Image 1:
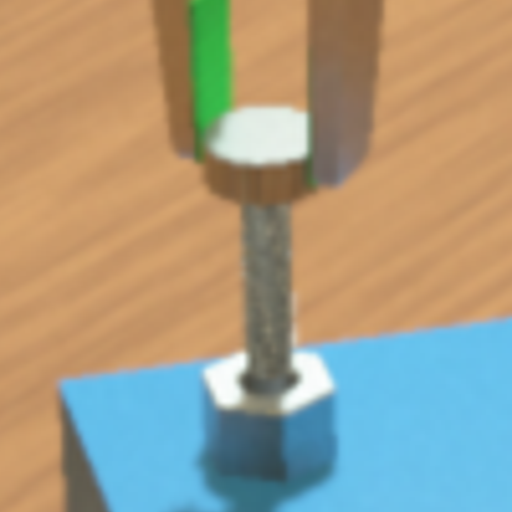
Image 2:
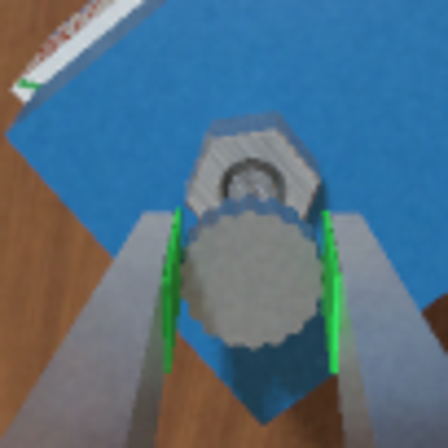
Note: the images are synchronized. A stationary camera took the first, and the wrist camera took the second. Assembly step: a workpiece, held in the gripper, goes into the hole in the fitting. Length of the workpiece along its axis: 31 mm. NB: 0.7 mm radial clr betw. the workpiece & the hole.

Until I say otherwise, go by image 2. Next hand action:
It's lined up and straight, so push it straight in.
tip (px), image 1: (269,367)
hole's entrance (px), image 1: (268,379)
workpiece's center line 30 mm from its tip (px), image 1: (264,140)
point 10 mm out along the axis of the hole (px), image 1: (266,305)
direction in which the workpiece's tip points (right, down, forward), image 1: [0.07, 0.83, 0.55]
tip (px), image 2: (252,192)
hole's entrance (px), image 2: (252,192)
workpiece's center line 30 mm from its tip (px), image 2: (251,278)
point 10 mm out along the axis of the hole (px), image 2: (252,217)
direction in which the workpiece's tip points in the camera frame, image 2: [0.01, -0.31, 0.95]
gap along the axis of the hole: 1.4 mm
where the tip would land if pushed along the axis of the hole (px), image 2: (252,189)
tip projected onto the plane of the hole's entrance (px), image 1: (269,377)
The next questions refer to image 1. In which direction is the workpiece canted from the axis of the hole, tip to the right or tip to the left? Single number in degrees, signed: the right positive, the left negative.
0
